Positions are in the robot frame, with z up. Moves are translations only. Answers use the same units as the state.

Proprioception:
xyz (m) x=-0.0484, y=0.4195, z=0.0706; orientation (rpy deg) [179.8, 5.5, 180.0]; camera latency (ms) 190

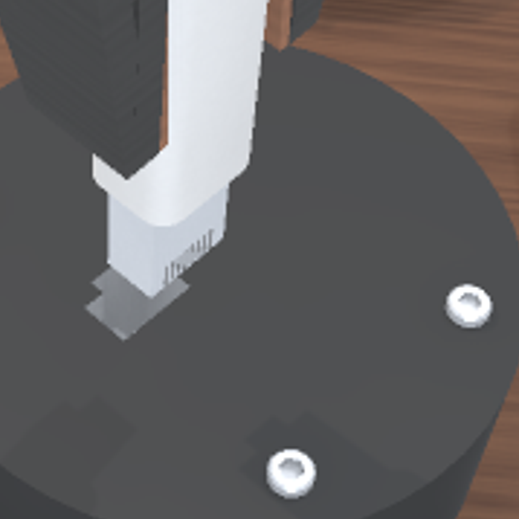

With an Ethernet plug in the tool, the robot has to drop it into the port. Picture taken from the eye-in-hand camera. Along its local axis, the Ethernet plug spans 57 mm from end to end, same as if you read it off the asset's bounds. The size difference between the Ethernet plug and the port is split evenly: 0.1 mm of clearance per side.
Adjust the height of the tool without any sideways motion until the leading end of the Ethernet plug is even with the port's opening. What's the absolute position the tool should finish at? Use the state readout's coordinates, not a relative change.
x=-0.0484, y=0.4195, z=0.0487
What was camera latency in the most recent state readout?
190 ms
